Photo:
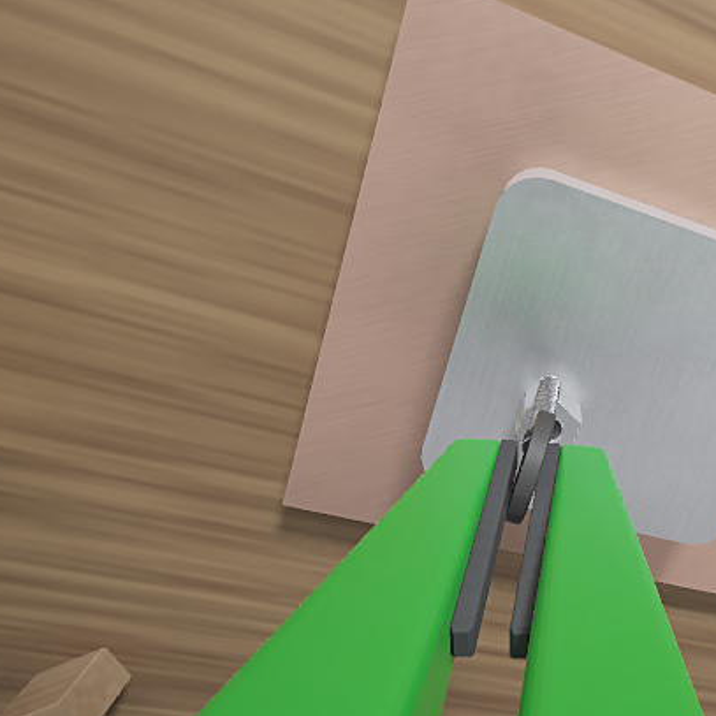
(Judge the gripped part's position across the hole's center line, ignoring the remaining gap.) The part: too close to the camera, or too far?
Too close
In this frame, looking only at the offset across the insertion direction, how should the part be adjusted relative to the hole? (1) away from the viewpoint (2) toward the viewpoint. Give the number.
1
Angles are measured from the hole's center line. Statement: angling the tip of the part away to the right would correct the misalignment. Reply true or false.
false
